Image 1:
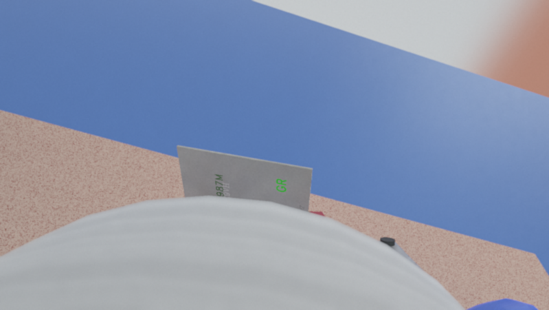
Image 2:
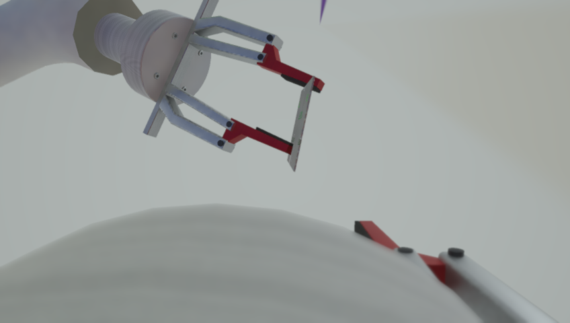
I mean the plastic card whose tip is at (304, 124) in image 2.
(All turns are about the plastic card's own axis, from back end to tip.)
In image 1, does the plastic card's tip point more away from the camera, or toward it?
away

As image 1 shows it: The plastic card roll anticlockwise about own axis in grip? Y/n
no

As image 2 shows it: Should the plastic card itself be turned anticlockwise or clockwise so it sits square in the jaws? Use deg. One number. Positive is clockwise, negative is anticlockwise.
+13.9

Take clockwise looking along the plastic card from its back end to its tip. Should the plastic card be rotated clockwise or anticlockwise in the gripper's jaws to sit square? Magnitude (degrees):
13.9° anticlockwise

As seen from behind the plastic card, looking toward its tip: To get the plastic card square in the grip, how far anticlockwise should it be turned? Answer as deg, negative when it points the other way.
+13.9

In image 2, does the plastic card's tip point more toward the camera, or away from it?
toward
